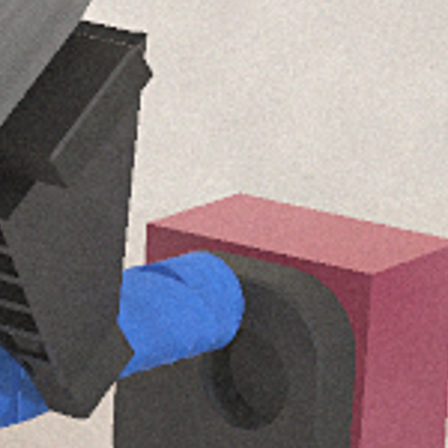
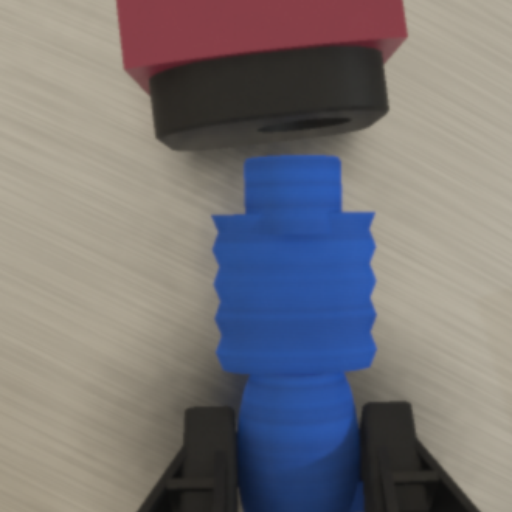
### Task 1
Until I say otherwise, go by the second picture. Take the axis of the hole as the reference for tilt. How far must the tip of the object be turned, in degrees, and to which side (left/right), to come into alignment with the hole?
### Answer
5 degrees, left
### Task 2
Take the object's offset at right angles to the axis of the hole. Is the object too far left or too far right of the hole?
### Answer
left
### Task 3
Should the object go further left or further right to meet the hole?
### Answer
right
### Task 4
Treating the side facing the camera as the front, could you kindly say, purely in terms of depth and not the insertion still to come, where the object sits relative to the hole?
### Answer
In front of it
